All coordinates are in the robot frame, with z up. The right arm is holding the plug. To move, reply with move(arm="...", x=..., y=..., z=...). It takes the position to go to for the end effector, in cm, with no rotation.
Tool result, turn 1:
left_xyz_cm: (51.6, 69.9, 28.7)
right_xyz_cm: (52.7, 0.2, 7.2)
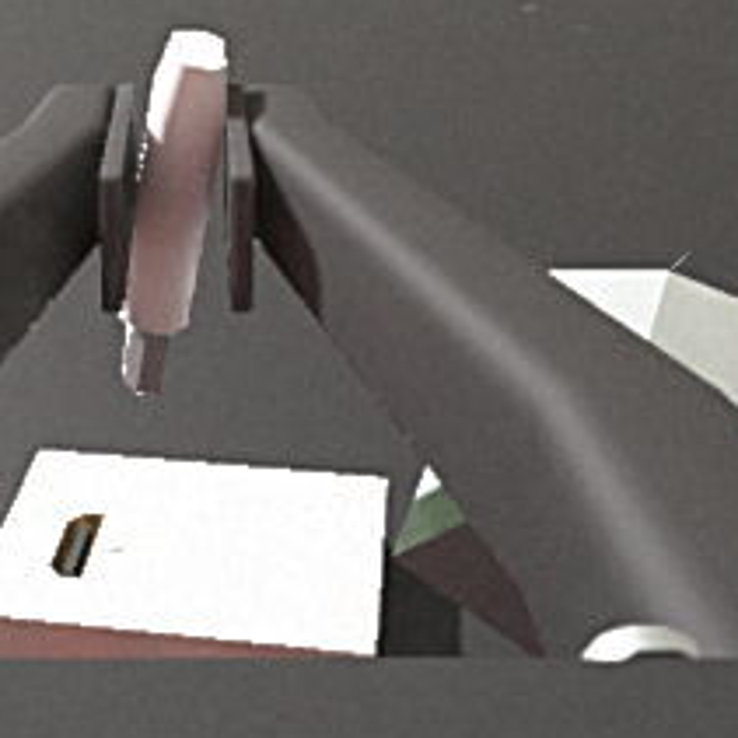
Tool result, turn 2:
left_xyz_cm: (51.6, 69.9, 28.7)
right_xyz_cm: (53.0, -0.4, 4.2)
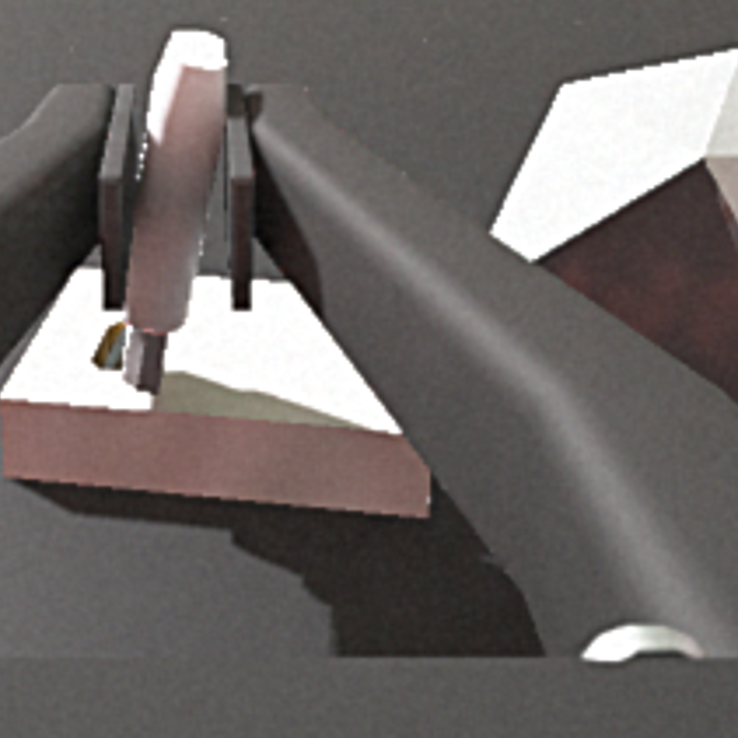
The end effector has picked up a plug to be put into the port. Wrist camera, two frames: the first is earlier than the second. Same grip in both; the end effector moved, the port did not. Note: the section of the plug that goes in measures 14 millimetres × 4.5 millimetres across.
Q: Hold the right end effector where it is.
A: move(arm="right", x=53.0, y=-0.4, z=4.2)
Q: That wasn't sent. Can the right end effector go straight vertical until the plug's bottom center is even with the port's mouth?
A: move(arm="right", x=53.0, y=-0.4, z=3.9)
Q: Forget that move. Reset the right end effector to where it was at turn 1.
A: move(arm="right", x=52.7, y=0.2, z=7.2)
